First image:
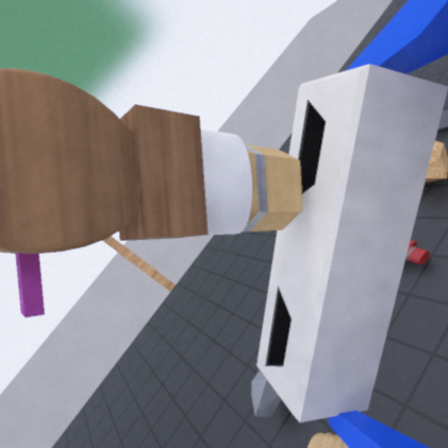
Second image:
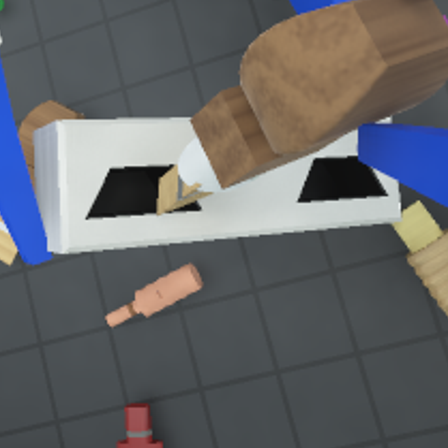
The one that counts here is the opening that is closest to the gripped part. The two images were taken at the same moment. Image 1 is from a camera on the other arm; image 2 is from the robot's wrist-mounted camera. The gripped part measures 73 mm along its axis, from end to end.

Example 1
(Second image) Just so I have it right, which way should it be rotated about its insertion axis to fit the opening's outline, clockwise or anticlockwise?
Clockwise

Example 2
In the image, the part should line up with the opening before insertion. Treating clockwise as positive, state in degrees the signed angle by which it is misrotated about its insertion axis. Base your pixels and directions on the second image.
-16°

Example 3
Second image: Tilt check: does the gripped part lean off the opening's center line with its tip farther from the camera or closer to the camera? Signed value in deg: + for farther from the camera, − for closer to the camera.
-2

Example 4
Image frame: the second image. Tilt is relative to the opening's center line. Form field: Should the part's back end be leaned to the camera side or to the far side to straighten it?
The back end should be leaned 2° to the camera side.

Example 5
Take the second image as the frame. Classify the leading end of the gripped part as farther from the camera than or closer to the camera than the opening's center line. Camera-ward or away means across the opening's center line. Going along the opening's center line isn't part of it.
farther

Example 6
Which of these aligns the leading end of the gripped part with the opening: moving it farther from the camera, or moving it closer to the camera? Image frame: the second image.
closer

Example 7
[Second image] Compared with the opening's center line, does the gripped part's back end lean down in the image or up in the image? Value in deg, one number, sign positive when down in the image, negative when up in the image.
-15

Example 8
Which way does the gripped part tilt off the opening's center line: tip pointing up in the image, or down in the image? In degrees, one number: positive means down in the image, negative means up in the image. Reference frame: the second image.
15
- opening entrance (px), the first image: (309, 153)
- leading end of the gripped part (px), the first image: (291, 187)
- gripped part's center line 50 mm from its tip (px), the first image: (88, 176)
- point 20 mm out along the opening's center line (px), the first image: (236, 141)
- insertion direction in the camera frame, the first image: [0.92, 0.02, 0.39]
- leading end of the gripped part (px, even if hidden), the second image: (190, 185)
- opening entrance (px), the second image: (144, 190)
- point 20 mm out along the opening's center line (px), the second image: (181, 187)
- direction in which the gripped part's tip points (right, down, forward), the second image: [-0.39, 0.42, 0.82]
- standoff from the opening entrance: 3.6 mm
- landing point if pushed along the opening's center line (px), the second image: (183, 186)
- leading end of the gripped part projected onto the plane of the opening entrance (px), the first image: (303, 189)
